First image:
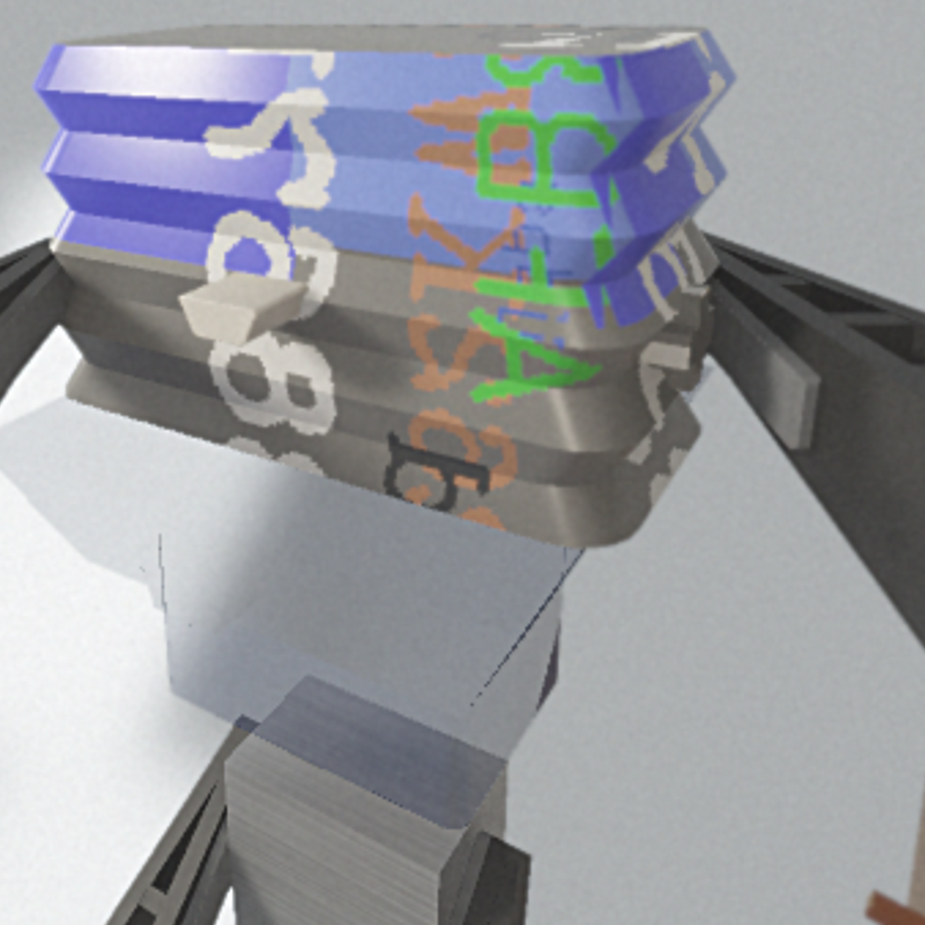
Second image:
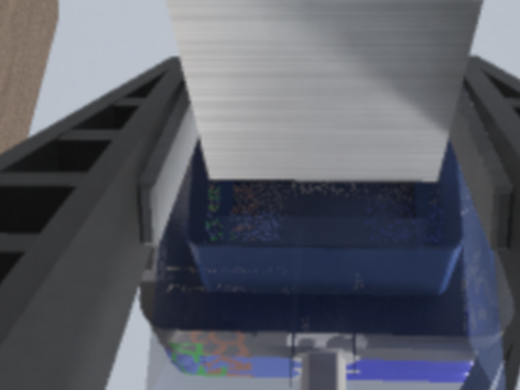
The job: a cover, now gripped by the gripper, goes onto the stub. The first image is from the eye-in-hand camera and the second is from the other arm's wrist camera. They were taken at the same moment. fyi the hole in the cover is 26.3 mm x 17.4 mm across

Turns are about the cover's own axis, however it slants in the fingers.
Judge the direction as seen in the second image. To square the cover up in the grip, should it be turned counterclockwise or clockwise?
clockwise

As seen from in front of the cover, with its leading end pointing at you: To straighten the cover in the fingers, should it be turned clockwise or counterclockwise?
clockwise

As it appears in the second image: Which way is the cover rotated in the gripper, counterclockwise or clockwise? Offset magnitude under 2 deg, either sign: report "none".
counterclockwise

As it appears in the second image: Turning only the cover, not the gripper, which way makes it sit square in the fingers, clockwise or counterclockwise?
clockwise
